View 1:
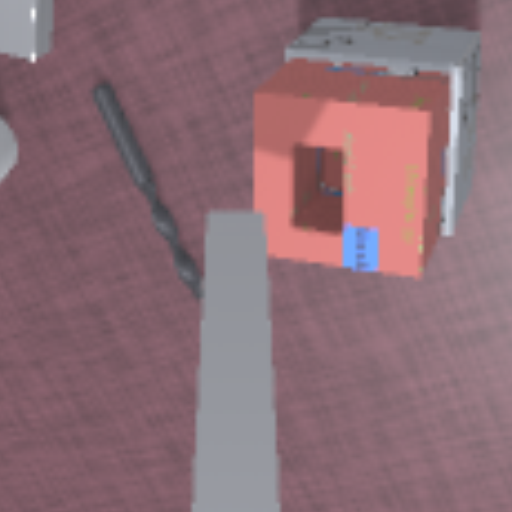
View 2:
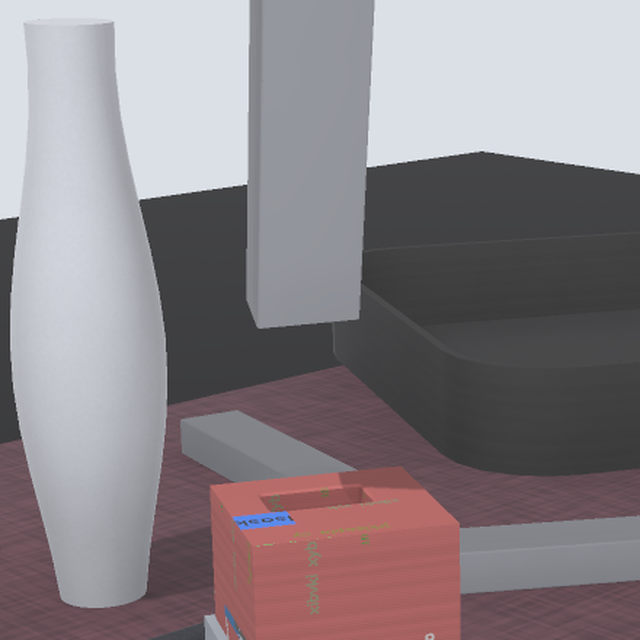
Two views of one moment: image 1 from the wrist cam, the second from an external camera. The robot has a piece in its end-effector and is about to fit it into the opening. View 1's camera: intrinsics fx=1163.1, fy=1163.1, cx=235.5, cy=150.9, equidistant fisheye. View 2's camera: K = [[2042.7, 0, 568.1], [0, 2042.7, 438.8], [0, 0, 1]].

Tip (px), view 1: (235, 257)
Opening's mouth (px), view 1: (317, 190)
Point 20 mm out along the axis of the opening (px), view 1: (284, 234)
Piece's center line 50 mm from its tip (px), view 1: (235, 442)
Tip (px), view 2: (302, 308)
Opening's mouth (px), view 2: (316, 497)
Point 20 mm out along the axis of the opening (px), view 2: (313, 378)
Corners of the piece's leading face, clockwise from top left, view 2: (245, 297), (346, 288), (360, 319), (257, 328)
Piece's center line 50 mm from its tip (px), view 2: (311, 19)
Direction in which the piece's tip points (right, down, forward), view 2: [-0.10, 0.81, 0.58]
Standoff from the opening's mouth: 30.5 mm
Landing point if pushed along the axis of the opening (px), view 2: (308, 489)
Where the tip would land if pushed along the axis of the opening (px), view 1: (291, 188)
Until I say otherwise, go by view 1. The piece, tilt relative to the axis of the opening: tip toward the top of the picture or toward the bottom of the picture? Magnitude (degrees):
Up, 1°
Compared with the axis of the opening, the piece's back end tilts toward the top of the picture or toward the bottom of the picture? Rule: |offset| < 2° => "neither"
neither
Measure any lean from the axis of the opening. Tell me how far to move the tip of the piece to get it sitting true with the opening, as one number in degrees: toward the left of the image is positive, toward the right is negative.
-20°
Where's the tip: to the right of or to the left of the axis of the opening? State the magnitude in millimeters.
Left, 4.9 mm
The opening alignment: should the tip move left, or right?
Right
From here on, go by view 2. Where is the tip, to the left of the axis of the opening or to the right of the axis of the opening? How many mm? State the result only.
Left, 1.4 mm
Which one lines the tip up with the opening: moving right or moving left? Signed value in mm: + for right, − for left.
1.4
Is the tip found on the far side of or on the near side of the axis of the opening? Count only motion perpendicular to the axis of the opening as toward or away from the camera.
Far side
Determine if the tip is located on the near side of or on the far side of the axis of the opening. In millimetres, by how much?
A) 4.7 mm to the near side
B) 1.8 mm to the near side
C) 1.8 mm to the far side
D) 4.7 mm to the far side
D
